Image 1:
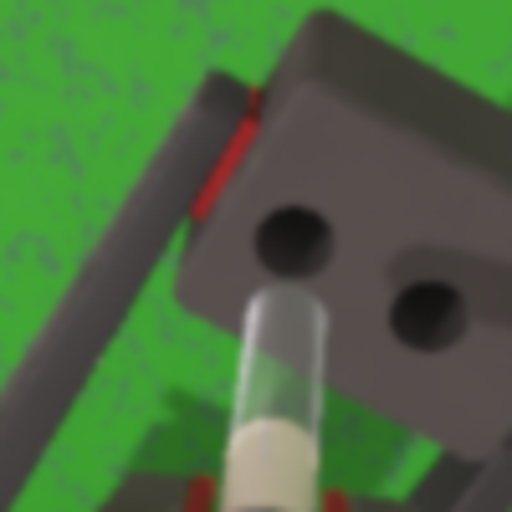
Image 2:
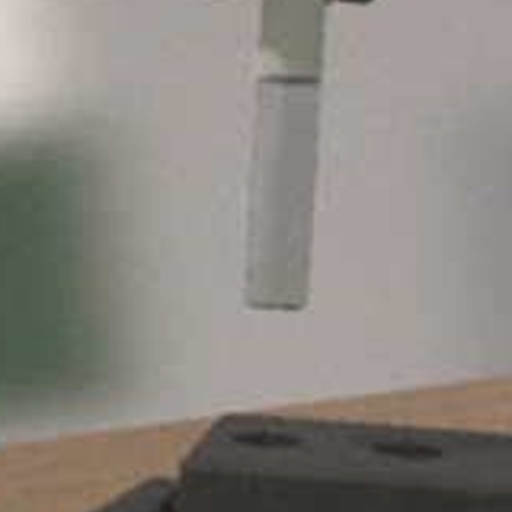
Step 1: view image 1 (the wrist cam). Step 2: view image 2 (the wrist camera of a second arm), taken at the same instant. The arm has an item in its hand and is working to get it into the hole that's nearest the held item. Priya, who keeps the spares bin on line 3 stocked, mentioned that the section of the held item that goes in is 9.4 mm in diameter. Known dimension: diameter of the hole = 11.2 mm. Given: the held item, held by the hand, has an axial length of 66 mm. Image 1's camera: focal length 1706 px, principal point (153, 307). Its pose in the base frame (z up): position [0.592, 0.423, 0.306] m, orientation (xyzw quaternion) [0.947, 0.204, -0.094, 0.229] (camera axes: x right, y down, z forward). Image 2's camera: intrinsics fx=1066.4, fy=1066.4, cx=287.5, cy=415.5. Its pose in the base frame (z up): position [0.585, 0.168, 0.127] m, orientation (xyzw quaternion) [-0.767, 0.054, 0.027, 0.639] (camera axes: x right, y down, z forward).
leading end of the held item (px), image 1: (287, 314)
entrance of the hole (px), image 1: (294, 243)
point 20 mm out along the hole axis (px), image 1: (287, 313)
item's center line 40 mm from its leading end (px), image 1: (268, 495)
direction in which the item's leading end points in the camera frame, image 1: [0.12, -0.47, 0.88]
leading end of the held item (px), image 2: (276, 306)
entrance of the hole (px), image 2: (268, 440)
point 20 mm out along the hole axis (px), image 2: (275, 309)
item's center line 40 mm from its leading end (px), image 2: (292, 26)
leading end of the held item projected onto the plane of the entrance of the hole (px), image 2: (268, 440)
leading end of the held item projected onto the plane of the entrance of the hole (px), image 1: (294, 243)
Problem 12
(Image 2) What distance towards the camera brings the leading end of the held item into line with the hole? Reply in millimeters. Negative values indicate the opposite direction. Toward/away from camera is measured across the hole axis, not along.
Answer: 0.0
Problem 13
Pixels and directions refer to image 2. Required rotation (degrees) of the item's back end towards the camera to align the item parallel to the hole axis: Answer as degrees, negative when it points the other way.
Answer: 0.0
